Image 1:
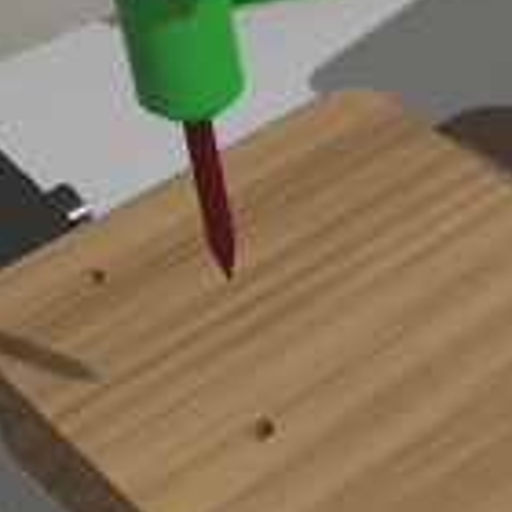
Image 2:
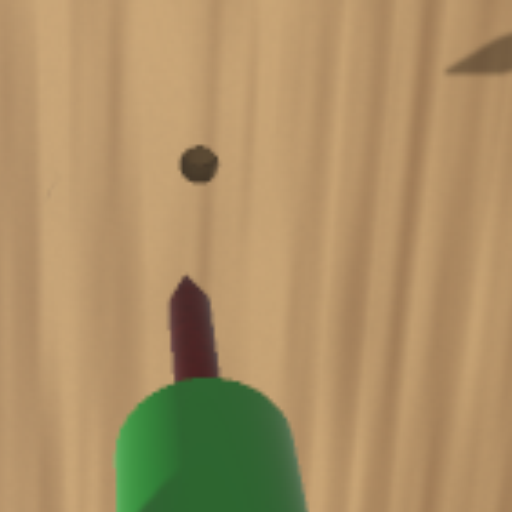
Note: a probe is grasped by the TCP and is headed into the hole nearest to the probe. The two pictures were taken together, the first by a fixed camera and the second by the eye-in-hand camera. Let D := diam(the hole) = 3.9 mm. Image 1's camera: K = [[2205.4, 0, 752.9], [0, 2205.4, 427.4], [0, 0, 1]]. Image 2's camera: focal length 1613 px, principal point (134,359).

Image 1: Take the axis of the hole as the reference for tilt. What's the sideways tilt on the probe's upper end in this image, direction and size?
Right, 2.9°
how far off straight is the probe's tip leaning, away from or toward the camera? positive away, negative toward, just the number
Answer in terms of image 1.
-5.9°
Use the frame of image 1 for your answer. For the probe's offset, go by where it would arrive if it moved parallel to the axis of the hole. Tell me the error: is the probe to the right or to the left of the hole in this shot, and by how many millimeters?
To the right, 1.5 millimeters
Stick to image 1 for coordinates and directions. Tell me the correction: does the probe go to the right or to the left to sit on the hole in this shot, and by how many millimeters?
To the left, 1.5 millimeters
